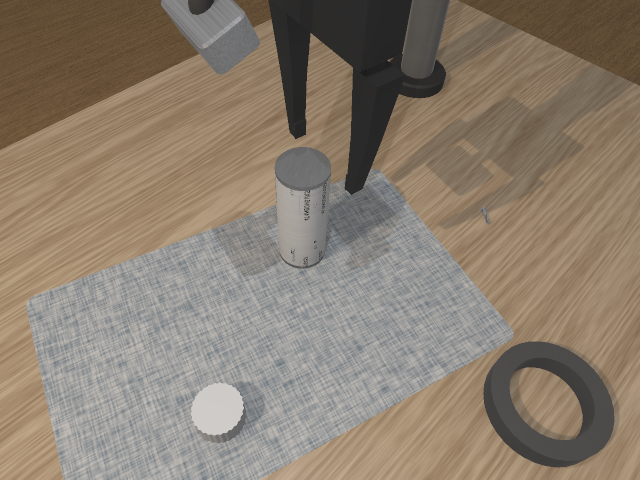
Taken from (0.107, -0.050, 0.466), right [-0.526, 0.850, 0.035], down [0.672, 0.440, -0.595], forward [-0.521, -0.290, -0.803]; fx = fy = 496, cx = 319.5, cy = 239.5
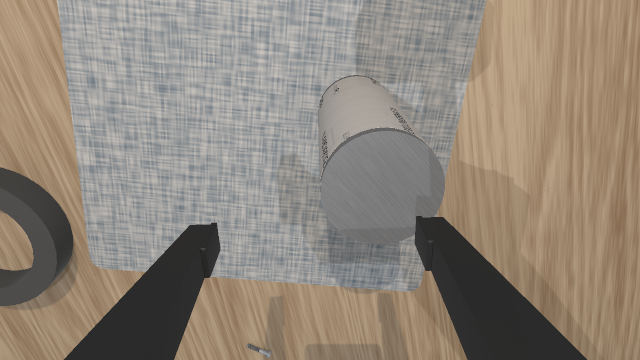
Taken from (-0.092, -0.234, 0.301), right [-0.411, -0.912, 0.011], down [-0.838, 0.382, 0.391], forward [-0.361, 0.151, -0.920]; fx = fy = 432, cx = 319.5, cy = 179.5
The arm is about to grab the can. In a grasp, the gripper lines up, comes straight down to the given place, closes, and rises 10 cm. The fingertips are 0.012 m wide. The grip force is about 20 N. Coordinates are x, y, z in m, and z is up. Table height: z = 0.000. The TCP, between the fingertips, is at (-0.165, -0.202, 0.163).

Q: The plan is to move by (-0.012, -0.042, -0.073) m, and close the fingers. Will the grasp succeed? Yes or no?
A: No
